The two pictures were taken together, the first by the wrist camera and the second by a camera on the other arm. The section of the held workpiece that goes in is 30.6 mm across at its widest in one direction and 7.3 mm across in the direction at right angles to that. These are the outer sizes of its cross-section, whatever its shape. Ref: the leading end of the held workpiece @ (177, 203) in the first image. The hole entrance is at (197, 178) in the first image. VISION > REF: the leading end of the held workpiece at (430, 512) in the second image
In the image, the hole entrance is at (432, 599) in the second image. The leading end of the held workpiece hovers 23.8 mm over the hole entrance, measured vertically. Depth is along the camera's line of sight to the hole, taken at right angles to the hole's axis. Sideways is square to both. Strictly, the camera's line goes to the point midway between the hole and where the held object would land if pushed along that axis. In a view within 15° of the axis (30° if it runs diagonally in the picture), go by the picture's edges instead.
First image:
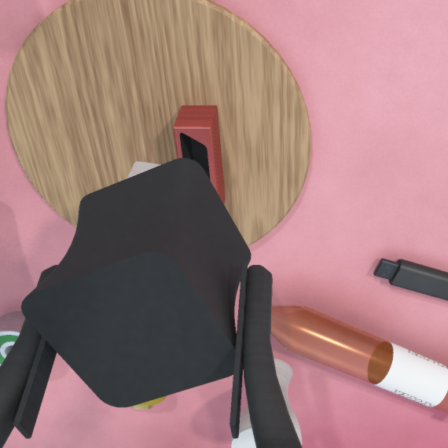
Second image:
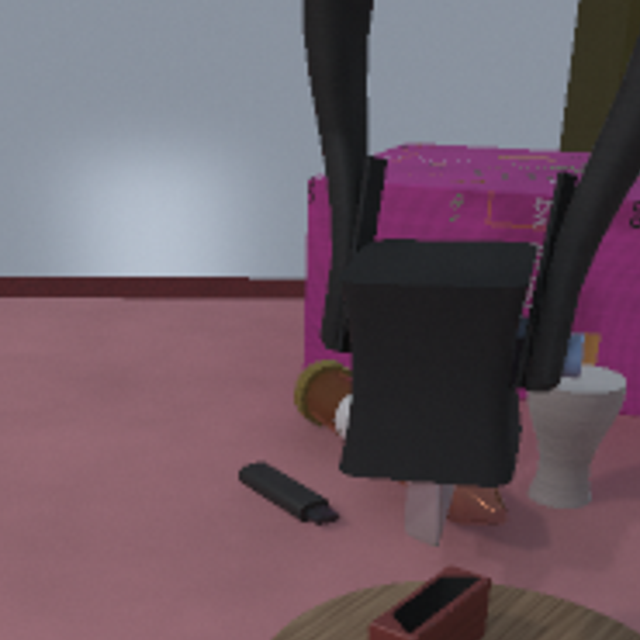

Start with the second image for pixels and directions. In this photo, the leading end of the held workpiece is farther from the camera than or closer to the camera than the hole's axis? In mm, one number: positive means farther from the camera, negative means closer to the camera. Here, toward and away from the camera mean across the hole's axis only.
-6.6
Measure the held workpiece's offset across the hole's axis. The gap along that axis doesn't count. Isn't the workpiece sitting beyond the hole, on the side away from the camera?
No
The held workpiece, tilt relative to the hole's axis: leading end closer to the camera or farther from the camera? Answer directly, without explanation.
Farther
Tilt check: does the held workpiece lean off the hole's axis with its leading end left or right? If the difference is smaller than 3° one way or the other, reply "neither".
neither
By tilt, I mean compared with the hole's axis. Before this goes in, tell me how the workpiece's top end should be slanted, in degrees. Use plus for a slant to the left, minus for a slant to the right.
-2°
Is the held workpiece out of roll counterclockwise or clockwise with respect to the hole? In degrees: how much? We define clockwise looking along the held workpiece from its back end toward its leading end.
23° counterclockwise
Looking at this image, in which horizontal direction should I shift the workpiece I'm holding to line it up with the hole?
To the right.
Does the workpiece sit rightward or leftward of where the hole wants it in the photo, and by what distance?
Leftward, 2.2 mm
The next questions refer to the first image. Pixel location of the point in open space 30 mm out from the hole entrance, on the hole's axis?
(180, 237)
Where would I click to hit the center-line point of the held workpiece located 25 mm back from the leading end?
(159, 259)
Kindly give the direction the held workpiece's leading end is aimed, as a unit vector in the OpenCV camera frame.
[-0.01, -0.56, 0.83]
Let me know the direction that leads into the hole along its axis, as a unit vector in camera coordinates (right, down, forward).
[0.01, -0.60, 0.80]
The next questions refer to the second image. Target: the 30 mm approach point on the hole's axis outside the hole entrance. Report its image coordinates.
(444, 472)
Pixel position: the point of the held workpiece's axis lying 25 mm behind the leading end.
(435, 395)
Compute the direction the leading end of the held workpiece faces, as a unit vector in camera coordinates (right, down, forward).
[0.04, 0.87, 0.49]
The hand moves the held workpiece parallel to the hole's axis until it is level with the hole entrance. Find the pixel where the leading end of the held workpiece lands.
(421, 613)
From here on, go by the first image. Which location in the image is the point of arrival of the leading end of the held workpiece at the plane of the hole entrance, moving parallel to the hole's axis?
(191, 159)
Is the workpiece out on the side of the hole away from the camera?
No
